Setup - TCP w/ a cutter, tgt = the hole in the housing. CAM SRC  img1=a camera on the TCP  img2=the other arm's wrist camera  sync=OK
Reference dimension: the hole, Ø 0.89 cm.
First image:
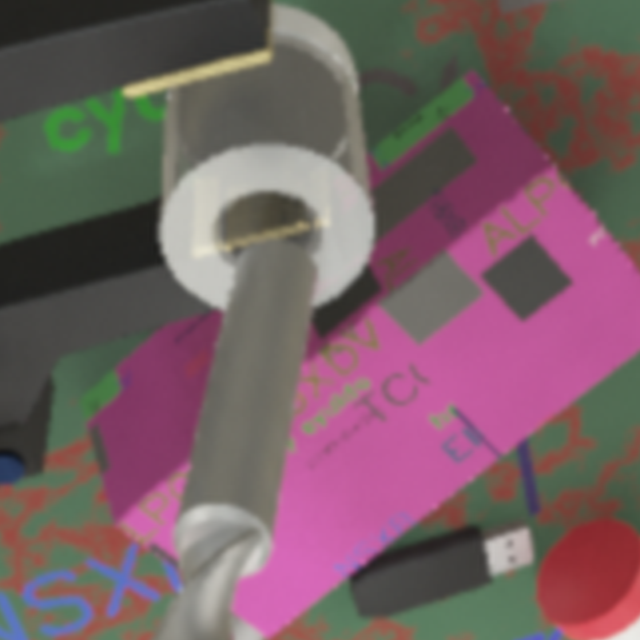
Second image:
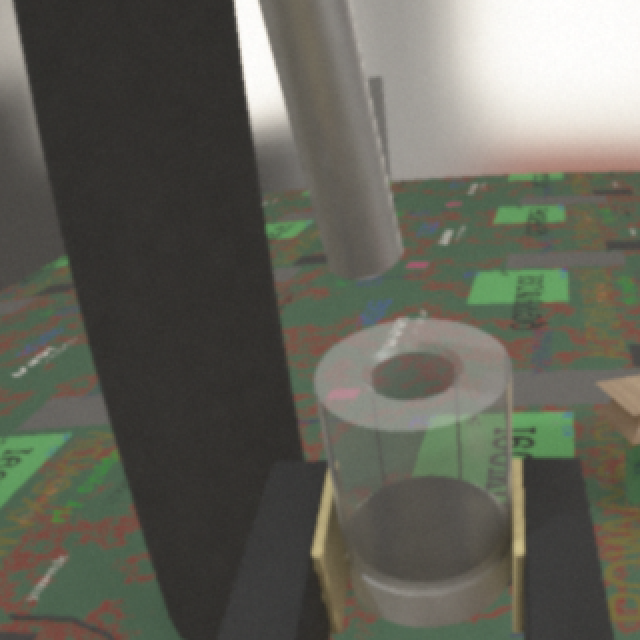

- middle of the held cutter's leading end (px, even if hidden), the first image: (277, 268)
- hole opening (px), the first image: (267, 233)
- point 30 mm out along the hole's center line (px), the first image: (276, 441)
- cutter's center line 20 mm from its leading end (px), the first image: (250, 402)
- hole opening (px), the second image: (412, 369)
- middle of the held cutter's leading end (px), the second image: (367, 262)
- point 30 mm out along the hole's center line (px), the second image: (390, 78)
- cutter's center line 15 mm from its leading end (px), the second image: (332, 123)
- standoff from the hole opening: 11.4 mm
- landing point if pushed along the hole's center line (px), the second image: (377, 361)
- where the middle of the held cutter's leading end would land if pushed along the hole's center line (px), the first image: (274, 198)
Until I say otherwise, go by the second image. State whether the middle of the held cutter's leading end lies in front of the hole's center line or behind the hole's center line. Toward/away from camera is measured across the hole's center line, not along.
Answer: behind
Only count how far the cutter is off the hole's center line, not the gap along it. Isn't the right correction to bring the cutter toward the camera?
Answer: Yes
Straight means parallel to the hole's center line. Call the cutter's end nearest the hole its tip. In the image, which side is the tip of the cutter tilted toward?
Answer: Right
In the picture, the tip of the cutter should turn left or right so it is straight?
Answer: left
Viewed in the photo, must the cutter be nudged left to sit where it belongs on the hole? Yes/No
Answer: No
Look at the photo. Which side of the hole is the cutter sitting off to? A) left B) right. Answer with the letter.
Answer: A
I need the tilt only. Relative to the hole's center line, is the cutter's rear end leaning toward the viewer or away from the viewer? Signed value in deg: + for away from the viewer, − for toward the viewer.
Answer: -5.7
